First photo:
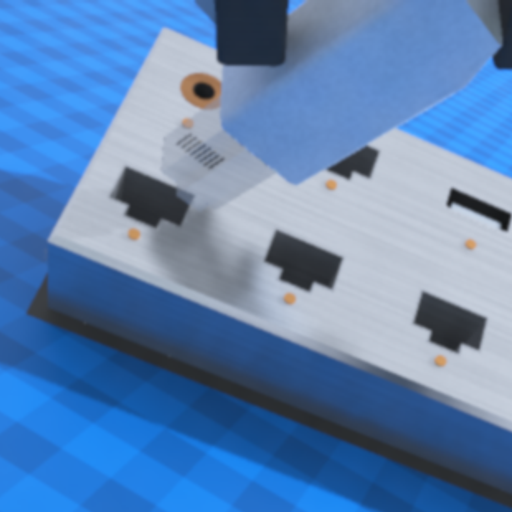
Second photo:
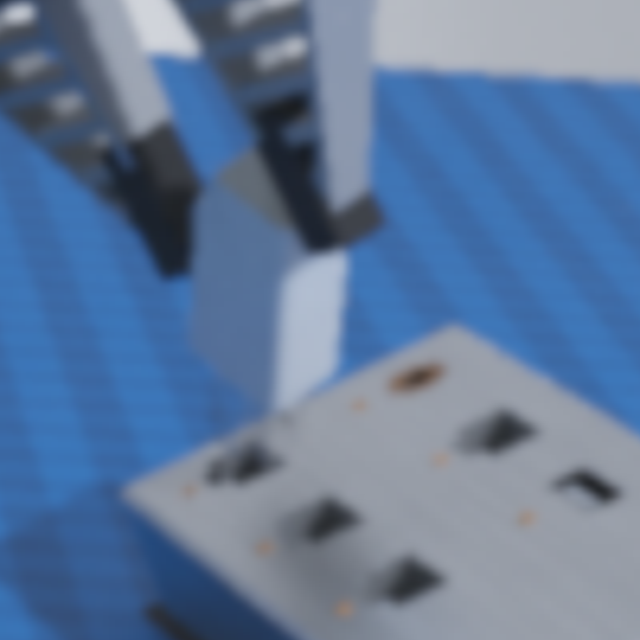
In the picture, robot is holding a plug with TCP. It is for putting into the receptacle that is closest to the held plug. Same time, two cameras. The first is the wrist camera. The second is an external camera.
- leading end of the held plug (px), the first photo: (189, 175)
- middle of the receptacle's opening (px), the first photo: (152, 196)
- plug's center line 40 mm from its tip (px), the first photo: (406, 29)
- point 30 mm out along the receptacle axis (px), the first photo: (179, 38)
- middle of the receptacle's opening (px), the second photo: (246, 463)
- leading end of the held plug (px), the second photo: (255, 429)
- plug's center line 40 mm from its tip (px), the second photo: (270, 234)
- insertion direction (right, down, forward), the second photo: [0.40, 0.83, 0.40]
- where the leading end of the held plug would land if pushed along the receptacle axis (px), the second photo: (269, 468)
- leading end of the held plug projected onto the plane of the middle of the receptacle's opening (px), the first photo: (183, 201)
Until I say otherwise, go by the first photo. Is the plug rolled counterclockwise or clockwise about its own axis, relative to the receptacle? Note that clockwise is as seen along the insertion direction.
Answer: counterclockwise
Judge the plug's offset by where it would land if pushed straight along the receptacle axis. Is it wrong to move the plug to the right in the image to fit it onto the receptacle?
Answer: Yes
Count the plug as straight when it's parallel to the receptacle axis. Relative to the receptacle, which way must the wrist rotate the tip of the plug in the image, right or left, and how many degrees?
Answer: Right, 34 degrees
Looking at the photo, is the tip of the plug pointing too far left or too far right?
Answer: It's pointing too far left.
